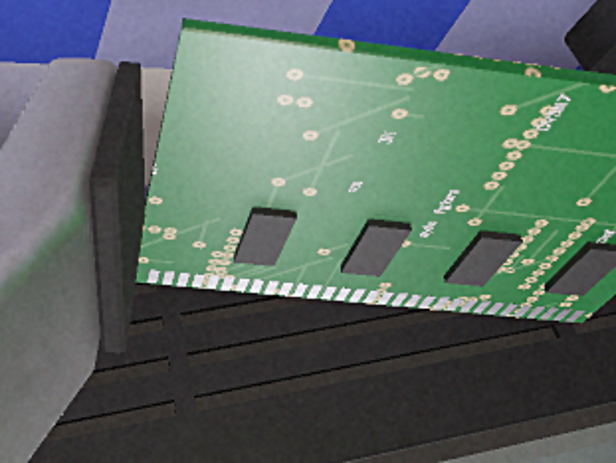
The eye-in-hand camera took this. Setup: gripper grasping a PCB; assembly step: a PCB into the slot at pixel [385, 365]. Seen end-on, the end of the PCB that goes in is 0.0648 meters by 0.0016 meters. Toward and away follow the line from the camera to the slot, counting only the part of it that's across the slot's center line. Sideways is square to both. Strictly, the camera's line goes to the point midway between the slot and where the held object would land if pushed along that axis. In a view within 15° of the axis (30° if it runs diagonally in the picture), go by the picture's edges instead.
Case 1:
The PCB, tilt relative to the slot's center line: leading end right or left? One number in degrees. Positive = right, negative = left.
-4
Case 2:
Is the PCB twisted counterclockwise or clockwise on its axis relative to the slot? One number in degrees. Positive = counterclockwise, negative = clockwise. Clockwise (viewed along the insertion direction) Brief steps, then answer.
Across its leading end, its midline runs from [139, 277] to [571, 317]
Matched to the slot, that would run from [140, 327] to [552, 272]
So it's rolled about 12° clockwise
Final answer: -12
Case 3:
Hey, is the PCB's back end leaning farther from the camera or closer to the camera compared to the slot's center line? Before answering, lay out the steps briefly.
Leading end at [362, 298]
30 mm back along its center line: [441, 181]
If it were straight, that would be at [414, 184]
The difference has a component of 17.6 px farther from the camera
At about 7.23 px/mm, that's 17.6 / 7.23 = 2.4 mm
Its back end leans asin(2.4 / 30) = 5° that way, so its leading end points closer to the camera
Final answer: Farther
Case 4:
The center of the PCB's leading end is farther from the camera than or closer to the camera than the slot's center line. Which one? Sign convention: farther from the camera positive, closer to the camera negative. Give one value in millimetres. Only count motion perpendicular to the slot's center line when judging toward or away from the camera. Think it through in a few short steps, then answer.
Leading end at [362, 298], slot at [385, 365]
Gap along the axis ≈ 30.7 mm
Pushed straight in, it lands at [327, 375]
Its miss has a component of 41.7 px closer to the camera
Scale that way ≈ 5.76 px/mm
Offset = 41.7 / 5.76 = 7.2 mm
Final answer: -7.2
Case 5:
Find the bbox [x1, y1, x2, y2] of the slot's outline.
[196, 324, 558, 410]
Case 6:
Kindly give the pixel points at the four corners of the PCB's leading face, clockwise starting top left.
[140, 271], [569, 311], [573, 323], [139, 283]
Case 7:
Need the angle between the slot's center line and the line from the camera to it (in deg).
24 degrees
